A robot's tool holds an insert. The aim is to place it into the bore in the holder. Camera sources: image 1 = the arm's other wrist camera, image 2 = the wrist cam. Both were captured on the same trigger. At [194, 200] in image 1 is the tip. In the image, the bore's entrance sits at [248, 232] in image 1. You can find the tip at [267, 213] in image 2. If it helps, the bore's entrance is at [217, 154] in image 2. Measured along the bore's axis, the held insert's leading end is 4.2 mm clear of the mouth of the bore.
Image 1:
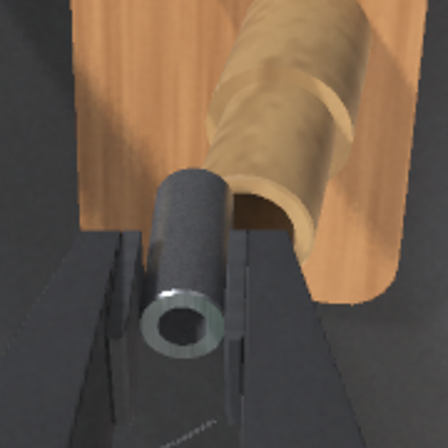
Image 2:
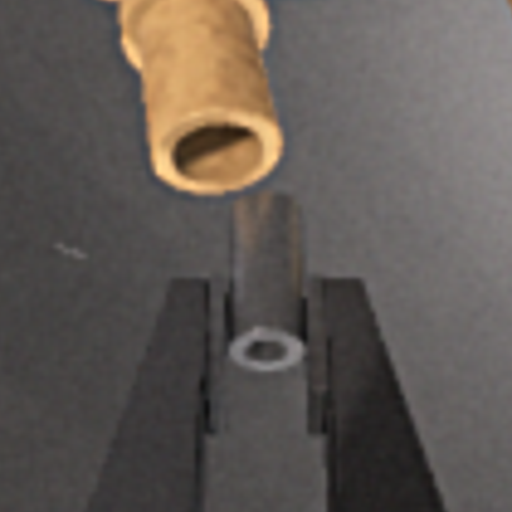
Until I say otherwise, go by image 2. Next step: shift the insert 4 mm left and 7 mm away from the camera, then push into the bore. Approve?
No. That move goes the wrong way. Swing the insert's rear end 9 degrees right, pivoting on its tip. Shift the insert 4 mm left and 7 mm towards the camera. Then push it straight in.
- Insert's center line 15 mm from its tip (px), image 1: [185, 297]
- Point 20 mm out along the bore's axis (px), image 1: [209, 360]
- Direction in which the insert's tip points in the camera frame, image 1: [0.00, -0.46, 0.89]
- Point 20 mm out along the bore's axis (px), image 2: [244, 298]
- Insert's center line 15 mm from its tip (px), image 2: [266, 320]
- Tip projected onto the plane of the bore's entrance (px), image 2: [261, 186]
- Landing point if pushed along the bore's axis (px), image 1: [203, 177]
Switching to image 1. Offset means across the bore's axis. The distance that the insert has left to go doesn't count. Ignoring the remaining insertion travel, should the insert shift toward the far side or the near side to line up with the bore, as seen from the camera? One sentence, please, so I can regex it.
It should shift toward the far side.
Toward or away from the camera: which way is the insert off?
Toward the camera
